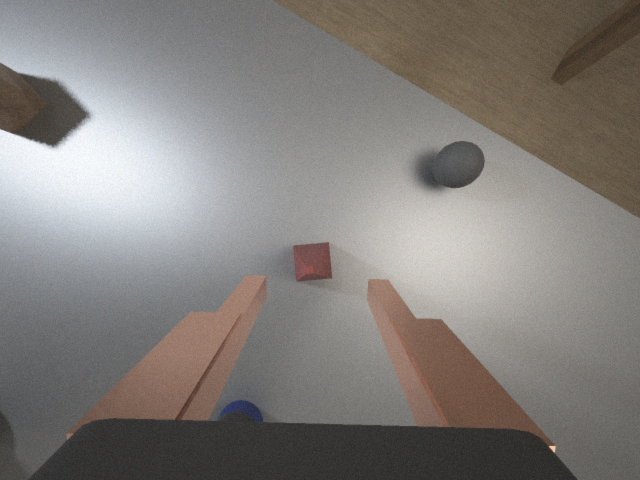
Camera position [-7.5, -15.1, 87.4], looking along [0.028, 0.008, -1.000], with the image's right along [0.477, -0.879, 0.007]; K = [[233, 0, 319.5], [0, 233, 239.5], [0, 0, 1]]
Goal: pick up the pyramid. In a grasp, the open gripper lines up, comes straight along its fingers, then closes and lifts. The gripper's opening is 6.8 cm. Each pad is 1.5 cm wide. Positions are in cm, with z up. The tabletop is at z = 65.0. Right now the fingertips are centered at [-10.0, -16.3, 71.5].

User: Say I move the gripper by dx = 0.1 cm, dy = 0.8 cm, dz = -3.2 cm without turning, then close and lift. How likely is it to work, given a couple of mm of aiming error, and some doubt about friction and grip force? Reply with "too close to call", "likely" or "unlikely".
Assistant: likely
